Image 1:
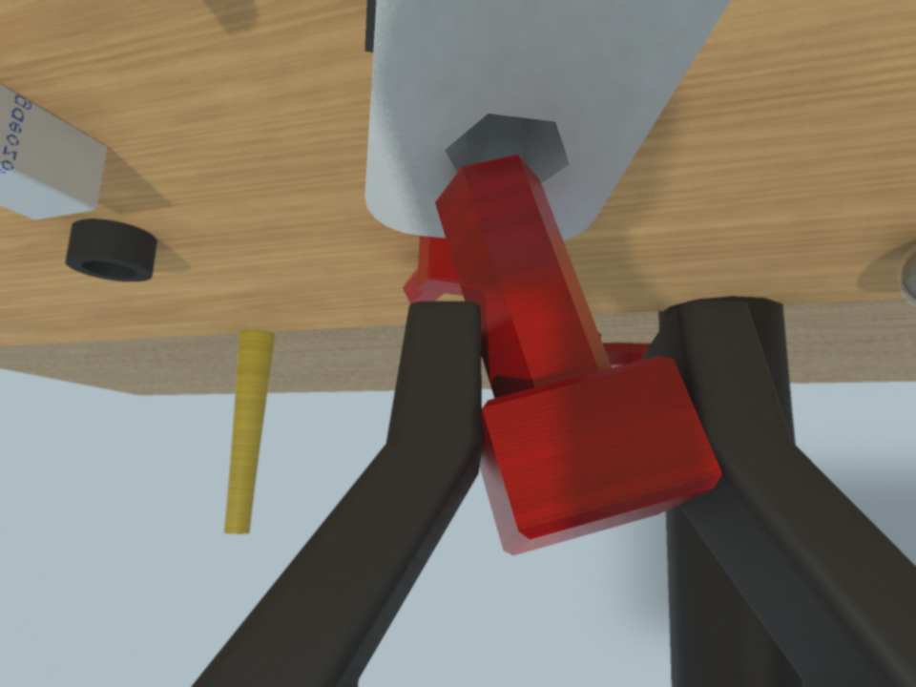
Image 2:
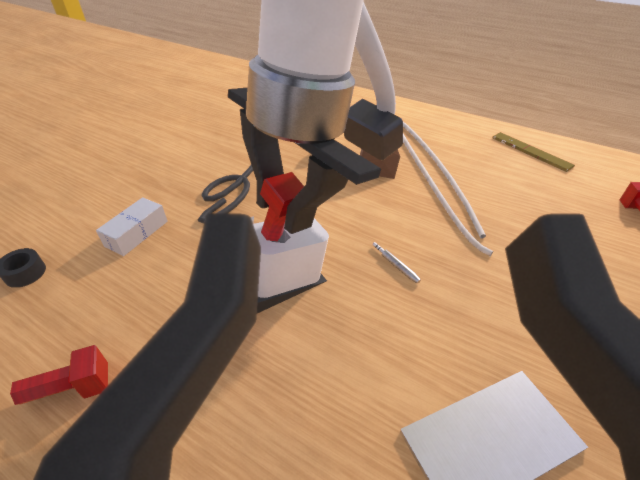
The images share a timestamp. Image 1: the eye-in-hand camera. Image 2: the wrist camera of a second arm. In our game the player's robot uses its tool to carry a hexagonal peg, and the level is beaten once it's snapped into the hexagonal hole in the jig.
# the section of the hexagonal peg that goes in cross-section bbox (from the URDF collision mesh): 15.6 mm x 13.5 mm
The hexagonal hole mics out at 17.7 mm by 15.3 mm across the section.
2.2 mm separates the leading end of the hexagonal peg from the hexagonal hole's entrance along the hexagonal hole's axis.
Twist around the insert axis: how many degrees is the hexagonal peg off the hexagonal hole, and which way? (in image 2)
10°, counterclockwise

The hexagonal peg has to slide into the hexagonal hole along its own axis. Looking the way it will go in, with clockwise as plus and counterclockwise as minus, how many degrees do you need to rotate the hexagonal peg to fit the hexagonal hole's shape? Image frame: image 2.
+10°

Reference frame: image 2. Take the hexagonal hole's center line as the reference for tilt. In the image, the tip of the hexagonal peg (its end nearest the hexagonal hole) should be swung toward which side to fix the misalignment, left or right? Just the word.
right

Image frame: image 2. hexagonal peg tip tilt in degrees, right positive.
-9

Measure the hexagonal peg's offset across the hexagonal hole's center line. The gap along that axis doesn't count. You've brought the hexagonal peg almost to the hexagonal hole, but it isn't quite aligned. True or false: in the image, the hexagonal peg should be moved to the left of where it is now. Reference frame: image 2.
False

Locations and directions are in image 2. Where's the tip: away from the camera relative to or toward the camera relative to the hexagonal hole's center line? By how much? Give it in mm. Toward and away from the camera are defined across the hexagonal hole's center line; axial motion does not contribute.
0.9 mm toward

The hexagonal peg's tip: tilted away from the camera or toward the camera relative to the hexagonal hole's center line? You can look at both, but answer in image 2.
away
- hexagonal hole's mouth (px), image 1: [508, 157]
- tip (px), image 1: [487, 190]
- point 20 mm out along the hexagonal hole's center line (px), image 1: [513, 284]
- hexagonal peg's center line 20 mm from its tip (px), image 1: [529, 313]
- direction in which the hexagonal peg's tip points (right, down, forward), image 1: [-0.26, -0.89, 0.37]
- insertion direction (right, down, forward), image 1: [0.00, -0.91, 0.41]
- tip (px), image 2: [271, 233]
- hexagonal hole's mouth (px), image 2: [278, 235]
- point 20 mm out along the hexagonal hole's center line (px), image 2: [281, 213]
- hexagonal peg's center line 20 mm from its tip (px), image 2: [278, 215]
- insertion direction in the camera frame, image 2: [-0.16, 0.78, 0.60]
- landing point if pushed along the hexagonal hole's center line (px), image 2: [271, 235]
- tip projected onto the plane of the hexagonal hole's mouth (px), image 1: [487, 178]
